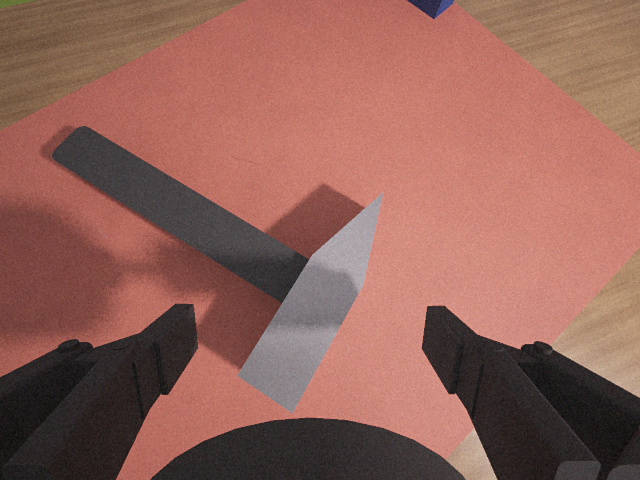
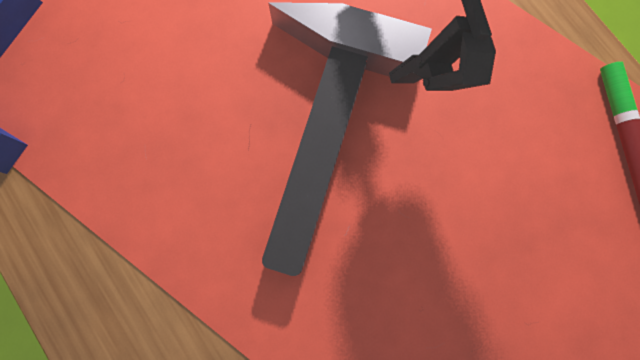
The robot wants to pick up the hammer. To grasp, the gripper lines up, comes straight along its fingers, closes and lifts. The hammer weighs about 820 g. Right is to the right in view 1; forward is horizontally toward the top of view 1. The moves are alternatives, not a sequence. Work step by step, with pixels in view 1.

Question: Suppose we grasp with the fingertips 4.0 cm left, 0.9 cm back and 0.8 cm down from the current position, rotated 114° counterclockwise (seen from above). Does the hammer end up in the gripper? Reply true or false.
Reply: Open fingertips: (186, 250) and (253, 467)
Their height above the table: 5.1 cm
Way in: clear.
Between the pads: nothing. They close 1.6 cm short of it.
Answer: false

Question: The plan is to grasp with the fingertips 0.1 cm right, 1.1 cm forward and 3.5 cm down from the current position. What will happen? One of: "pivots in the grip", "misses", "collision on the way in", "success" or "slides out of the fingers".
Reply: Open fingertips: (225, 303) and (398, 304)
Their height above the table: 2.4 cm
Way in: clear.
The fingers overlap it by 1.5 cm from their tips.
Width at the pads: 5.0 cm
Once gripped, the pads press on it about 20° from head-on.
Weight: about 820 g
Center of mass: (305, 295)
That's more twist than the pads can resist.
Answer: pivots in the grip

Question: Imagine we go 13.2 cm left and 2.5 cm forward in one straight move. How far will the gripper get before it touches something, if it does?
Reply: Path of the gripper's tip: (311, 326) to (0, 265)
Height above the table: 5.8 cm to 5.8 cm
Nothing is in the way.
Answer: All the way
